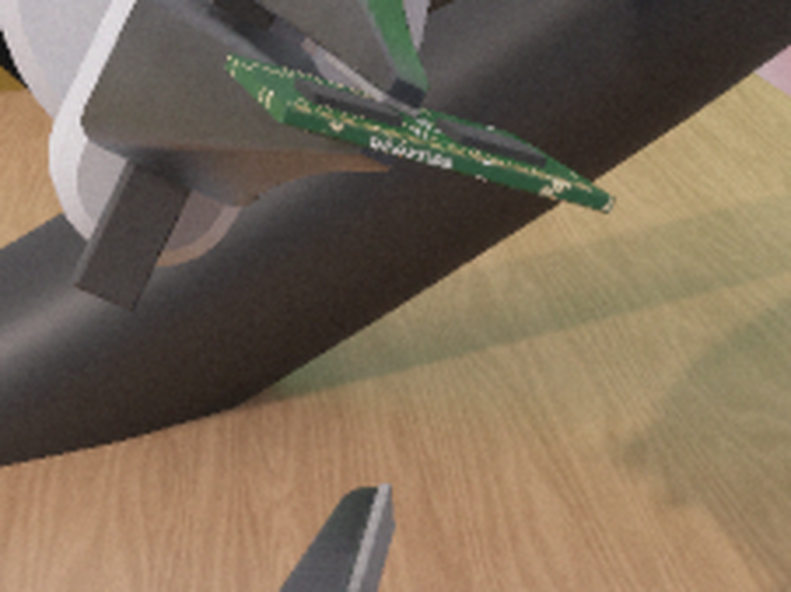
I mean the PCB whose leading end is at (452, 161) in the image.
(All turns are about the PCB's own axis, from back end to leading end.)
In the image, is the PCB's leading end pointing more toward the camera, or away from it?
toward
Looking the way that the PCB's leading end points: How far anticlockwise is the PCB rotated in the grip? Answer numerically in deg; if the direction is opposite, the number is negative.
-10
